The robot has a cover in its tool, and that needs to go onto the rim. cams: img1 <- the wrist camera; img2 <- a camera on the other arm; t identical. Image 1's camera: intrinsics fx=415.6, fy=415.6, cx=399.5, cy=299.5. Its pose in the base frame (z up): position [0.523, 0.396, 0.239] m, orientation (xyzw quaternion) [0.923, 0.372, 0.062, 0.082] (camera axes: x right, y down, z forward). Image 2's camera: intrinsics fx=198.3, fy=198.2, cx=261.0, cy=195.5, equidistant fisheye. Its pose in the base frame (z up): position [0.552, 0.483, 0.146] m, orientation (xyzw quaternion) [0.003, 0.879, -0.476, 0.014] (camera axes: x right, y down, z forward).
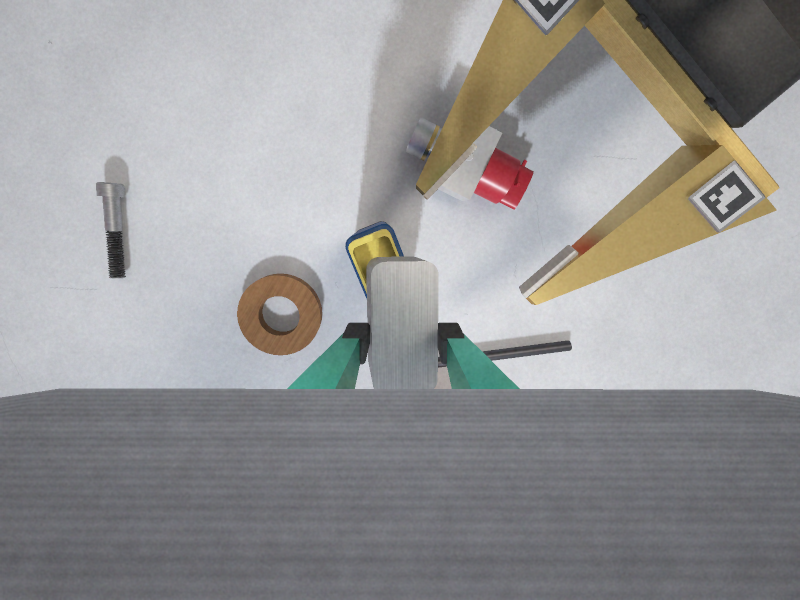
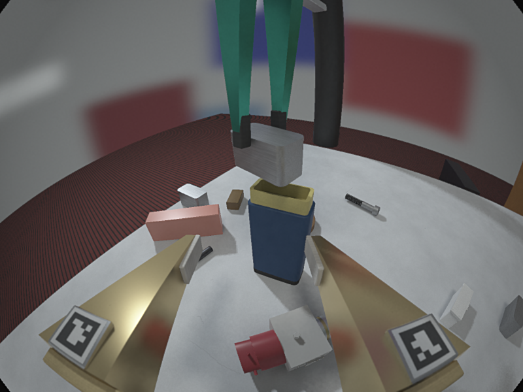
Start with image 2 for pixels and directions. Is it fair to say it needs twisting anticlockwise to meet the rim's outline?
Yes
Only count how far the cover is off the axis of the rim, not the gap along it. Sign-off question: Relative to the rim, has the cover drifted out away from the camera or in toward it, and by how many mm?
Out away from the camera, 4 mm
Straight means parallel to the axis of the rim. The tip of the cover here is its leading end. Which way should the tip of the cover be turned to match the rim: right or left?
Left
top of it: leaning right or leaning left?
left
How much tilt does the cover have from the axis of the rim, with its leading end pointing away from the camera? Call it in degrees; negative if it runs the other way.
5
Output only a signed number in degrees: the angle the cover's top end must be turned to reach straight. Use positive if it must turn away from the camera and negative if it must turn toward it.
5
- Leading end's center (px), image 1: [395, 314]
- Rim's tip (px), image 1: [386, 282]
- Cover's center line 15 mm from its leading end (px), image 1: [401, 324]
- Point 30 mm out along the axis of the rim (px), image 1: [388, 298]
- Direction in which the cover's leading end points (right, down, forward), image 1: [-0.14, -0.16, 0.98]
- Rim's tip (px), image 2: [282, 188]
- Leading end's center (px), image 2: [266, 168]
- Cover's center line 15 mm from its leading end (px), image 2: [265, 145]
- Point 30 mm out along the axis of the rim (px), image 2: [283, 141]
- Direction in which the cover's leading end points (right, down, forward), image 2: [0.07, 0.79, 0.61]
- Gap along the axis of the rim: 12 mm
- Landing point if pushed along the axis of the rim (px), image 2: [267, 185]
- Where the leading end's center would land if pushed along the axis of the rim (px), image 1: [394, 307]
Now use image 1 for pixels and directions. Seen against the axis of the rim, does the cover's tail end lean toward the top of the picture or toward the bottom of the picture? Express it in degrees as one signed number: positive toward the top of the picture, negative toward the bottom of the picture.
2
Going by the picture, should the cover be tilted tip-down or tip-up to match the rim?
tip-up
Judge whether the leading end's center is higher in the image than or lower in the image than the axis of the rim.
Lower
